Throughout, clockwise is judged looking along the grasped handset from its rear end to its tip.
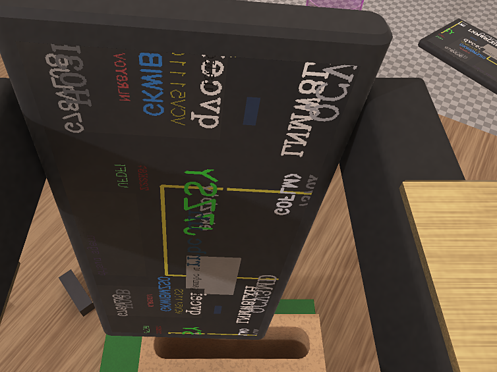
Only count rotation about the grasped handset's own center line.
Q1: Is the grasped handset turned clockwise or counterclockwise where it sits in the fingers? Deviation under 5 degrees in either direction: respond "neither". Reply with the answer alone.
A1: neither
